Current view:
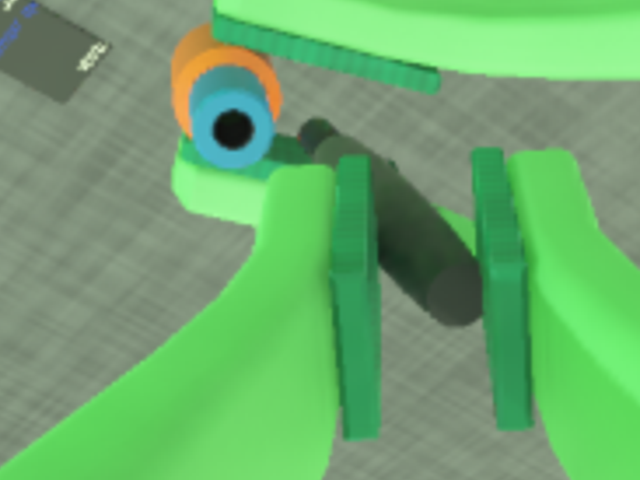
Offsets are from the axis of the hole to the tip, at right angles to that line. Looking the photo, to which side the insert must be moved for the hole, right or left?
Left
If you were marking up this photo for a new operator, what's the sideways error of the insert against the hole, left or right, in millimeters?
Right, 8 mm
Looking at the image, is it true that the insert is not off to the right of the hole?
No
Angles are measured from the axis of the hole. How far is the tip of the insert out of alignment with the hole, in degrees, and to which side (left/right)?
8 degrees, left
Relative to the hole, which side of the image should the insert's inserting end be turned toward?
Right
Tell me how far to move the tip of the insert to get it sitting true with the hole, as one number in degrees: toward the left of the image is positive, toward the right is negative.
-8°
